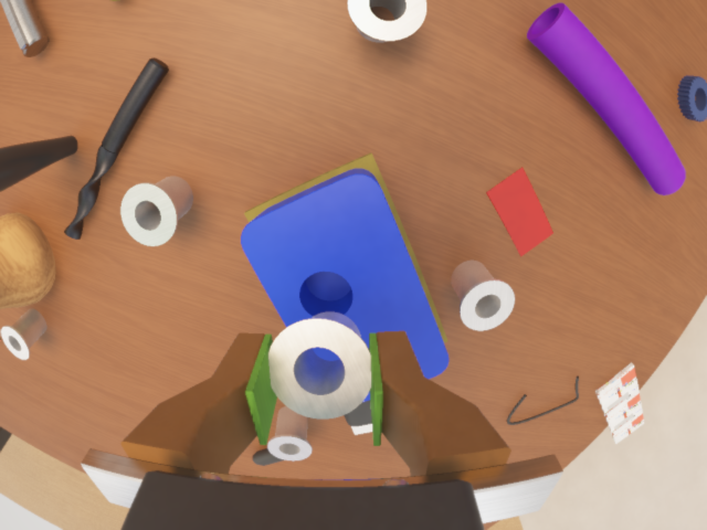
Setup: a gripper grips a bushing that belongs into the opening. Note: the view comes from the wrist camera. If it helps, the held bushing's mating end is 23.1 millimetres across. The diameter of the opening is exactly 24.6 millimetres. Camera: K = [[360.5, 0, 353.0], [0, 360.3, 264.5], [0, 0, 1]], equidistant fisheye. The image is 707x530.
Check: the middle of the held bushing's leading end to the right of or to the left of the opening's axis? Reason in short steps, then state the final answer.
Leading end at (330, 341), opening at (326, 296)
Gap along the axis ≈ 33.9 mm
Pushed straight in, it lands at (335, 302)
Its miss has a component of 10.3 px to the right
Scale that way ≈ 2.19 px/mm
Offset = 10.3 / 2.19 = 4.7 mm
Answer: Right
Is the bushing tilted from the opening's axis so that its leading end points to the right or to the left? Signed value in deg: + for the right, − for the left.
5
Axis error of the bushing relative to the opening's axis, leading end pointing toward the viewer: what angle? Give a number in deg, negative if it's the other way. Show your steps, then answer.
If it were straight, the bushing would be seen about 32° from end-on
It's seen about 17° from end-on
Its tail end leans 32 - 17 = 15° toward the viewer, so its leading end points away from the viewer
Answer: -15
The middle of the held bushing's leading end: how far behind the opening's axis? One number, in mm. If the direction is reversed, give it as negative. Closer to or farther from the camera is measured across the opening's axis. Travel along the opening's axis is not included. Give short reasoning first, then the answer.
Leading end at (330, 341), opening at (326, 296)
Gap along the axis ≈ 33.9 mm
Pushed straight in, it lands at (335, 302)
Its miss has a component of 4.7 px away from the viewer
Scale that way ≈ 1.97 px/mm
Offset = 4.7 / 1.97 = 2.4 mm
Answer: 2.4
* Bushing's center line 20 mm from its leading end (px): (324, 358)
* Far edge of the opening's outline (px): (322, 319)
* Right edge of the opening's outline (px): (352, 300)
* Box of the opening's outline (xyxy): [299, 271, 353, 320]
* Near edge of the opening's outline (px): (329, 271)
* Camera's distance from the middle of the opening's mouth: 16.5 cm
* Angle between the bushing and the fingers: 19°
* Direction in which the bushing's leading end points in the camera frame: [0.04, -0.06, 1.00]
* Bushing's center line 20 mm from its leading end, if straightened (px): (326, 374)
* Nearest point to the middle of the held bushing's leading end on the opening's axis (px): (319, 334)
